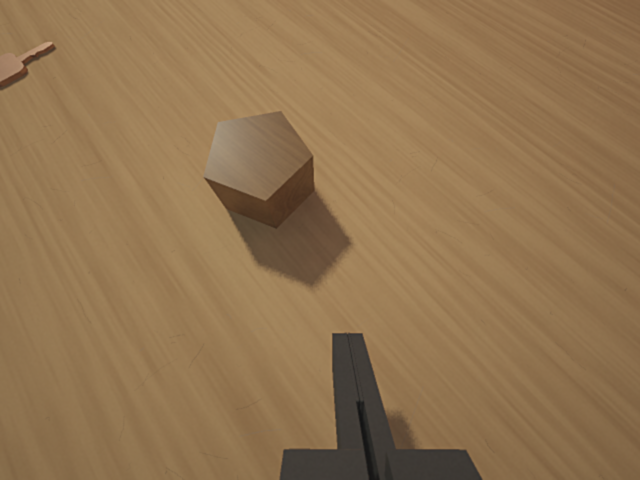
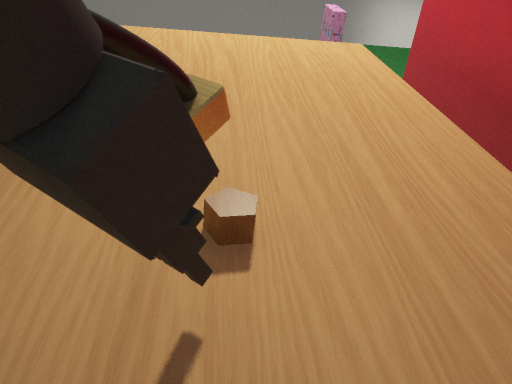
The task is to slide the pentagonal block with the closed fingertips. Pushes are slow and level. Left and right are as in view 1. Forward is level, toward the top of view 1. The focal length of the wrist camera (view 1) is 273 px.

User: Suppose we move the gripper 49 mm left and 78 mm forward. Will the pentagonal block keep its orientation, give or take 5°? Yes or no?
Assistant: No

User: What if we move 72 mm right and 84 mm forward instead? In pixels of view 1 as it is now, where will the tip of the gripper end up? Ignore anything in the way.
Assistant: (490, 159)

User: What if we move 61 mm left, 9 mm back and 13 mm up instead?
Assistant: (156, 381)

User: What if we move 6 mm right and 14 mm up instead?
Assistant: (369, 347)
